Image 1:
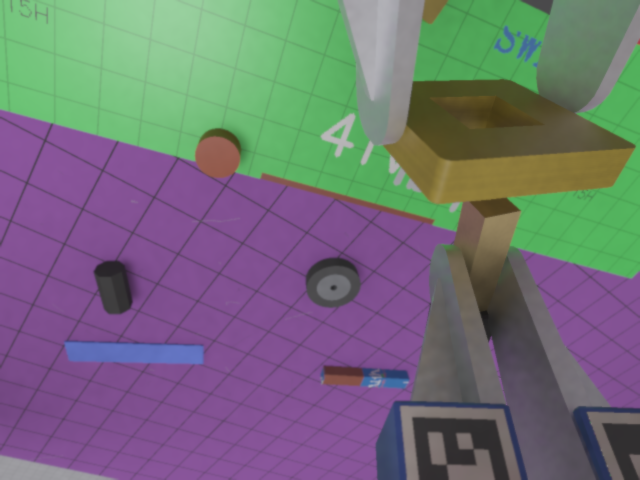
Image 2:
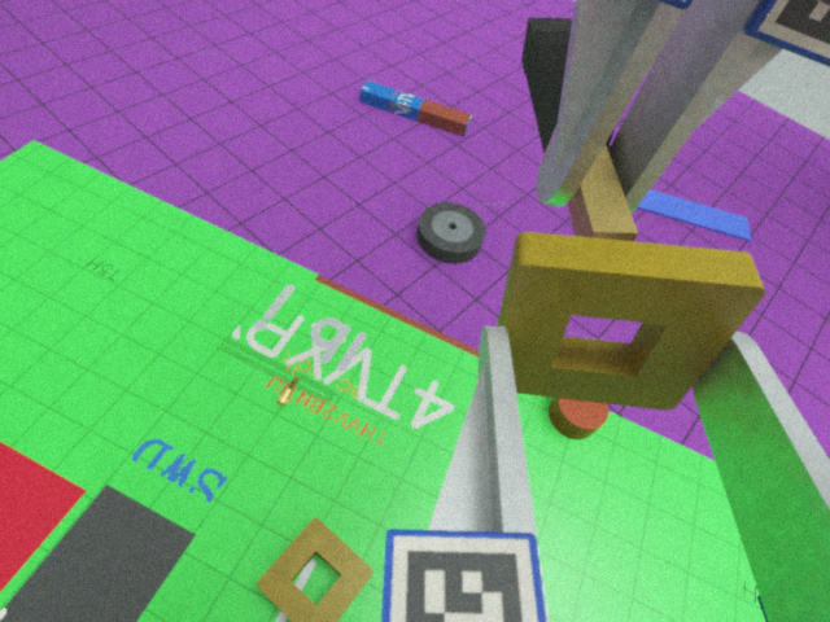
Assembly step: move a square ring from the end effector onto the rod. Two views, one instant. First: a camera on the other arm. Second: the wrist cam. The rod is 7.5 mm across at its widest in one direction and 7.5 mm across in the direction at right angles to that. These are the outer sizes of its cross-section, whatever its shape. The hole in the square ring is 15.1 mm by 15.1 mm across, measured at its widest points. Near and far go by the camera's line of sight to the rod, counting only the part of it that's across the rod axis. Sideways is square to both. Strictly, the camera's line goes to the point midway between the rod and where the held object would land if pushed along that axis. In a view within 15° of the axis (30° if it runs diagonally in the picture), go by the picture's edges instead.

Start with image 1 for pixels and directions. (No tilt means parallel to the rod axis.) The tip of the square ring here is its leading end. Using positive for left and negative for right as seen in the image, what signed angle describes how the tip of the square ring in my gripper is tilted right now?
5°

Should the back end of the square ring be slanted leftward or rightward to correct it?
It should be slanted leftward.

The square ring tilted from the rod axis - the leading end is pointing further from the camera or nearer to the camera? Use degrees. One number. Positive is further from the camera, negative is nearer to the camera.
-4

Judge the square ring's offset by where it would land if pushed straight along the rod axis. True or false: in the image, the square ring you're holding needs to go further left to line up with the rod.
False

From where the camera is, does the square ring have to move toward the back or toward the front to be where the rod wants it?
front

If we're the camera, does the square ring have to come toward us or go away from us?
toward us

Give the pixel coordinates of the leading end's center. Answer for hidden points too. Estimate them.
(472, 148)

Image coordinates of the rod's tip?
(491, 203)

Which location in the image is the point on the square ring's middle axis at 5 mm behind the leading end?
(479, 123)

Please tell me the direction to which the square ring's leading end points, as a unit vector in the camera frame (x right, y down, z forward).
[-0.06, 0.78, 0.62]

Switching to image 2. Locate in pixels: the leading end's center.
(601, 313)

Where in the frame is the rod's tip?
(609, 248)

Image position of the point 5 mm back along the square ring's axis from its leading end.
(604, 335)

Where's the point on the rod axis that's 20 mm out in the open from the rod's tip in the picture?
(637, 341)

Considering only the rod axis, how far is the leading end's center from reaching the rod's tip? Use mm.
6.9 mm

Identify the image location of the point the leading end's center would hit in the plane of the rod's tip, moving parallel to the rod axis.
(593, 285)

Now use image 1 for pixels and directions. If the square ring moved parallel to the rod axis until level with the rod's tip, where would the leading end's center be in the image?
(465, 178)
